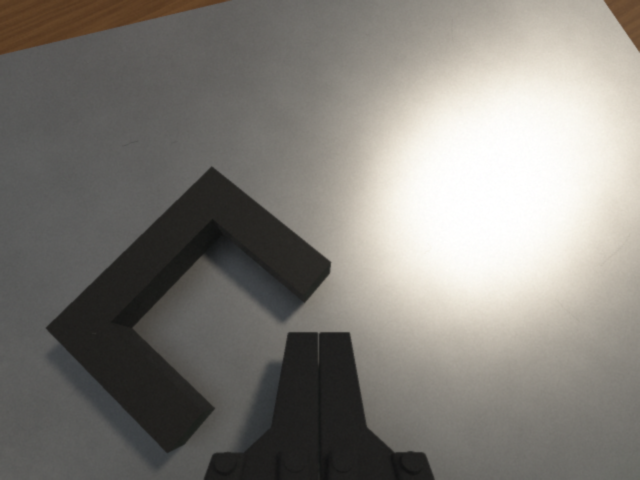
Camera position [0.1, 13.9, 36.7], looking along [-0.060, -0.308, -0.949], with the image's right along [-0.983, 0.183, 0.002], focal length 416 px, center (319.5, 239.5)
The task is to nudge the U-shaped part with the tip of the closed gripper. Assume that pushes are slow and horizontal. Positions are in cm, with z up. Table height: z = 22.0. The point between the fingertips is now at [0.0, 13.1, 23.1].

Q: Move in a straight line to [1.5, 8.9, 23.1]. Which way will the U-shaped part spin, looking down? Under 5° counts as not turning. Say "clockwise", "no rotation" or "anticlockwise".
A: anticlockwise

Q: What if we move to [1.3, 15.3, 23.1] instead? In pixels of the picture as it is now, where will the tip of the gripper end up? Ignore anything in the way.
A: [289, 433]

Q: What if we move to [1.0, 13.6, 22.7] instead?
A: [289, 372]

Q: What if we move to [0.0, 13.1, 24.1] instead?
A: [318, 346]
